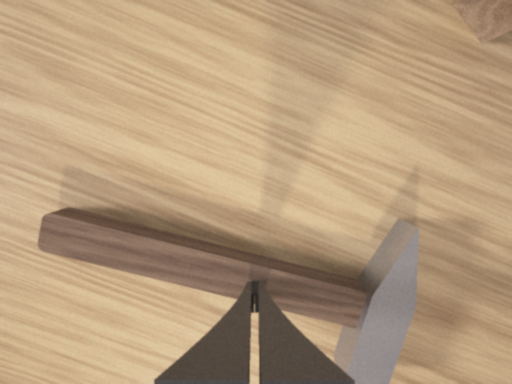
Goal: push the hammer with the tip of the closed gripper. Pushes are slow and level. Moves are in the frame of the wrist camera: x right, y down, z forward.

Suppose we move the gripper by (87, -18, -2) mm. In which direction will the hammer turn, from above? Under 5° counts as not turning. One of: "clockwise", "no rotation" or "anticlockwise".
clockwise

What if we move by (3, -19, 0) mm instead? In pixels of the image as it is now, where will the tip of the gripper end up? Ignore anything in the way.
(260, 253)

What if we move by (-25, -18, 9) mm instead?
(209, 252)
